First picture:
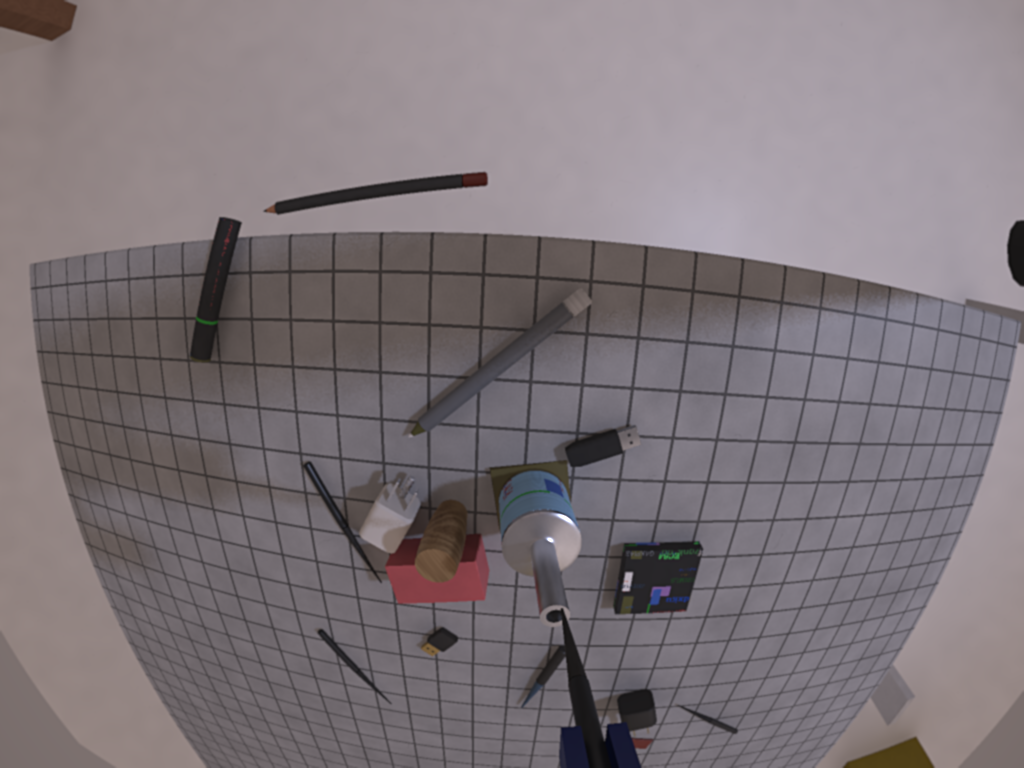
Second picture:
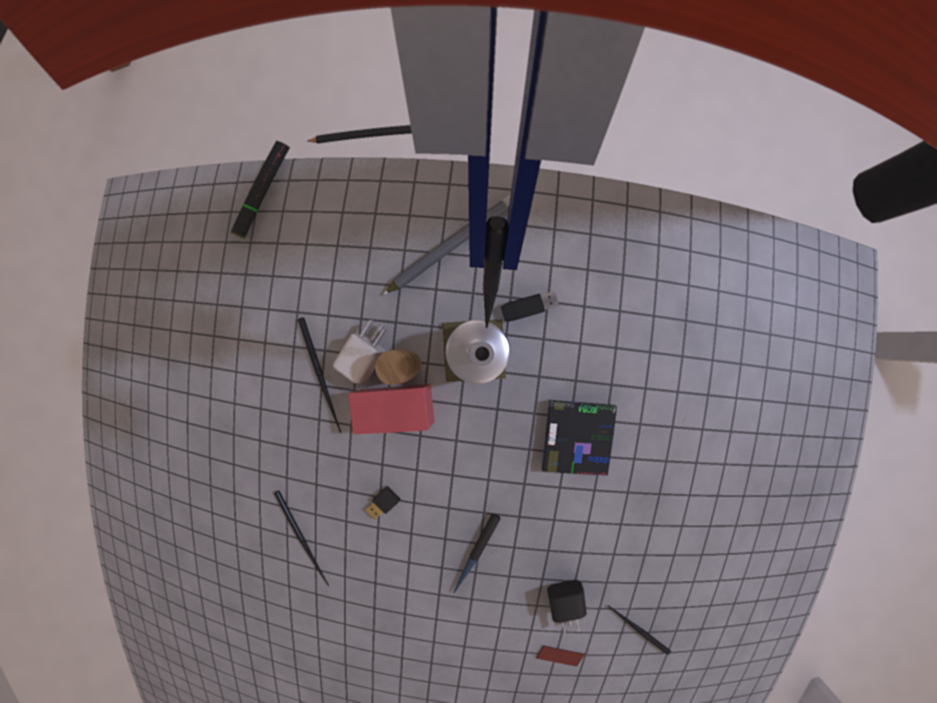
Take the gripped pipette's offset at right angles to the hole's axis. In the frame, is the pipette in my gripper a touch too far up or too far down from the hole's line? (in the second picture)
up
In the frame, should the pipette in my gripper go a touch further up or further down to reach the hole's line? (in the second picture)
down
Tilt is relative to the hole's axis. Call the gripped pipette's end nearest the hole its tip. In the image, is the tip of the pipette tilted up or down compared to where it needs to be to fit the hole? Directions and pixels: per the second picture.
down
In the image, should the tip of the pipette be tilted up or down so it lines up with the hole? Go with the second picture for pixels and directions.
up
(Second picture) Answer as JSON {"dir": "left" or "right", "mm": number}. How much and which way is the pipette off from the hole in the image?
{"dir": "right", "mm": 1.6}
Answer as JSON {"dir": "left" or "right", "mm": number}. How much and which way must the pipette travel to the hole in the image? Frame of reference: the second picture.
{"dir": "left", "mm": 1.6}
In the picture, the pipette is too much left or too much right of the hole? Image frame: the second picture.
Too much right
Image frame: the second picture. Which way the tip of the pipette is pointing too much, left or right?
It points too much to the right.
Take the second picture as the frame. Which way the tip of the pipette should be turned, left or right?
It should be turned to the left.
